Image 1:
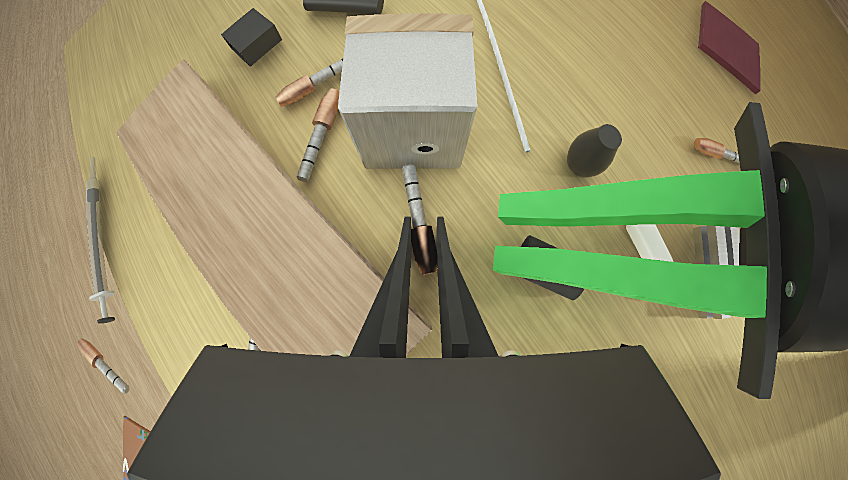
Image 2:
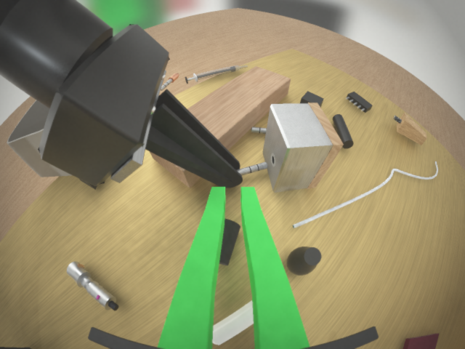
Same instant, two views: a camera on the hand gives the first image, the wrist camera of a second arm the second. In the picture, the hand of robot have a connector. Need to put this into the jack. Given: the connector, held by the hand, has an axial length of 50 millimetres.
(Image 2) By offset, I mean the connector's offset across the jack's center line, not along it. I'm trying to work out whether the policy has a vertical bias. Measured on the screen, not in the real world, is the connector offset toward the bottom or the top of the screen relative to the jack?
Bottom
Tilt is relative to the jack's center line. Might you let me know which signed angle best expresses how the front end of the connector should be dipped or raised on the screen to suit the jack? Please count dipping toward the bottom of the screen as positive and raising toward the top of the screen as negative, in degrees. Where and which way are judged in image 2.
+9.1°
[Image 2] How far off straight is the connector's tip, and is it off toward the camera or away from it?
6.3°, away from the camera
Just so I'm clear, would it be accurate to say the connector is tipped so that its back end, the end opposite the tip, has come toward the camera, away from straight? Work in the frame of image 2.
Yes
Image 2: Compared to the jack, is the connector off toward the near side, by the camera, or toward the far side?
Toward the far side, 18.8 mm.
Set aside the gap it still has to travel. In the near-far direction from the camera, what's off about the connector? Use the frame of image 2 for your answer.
It's too far from the camera.
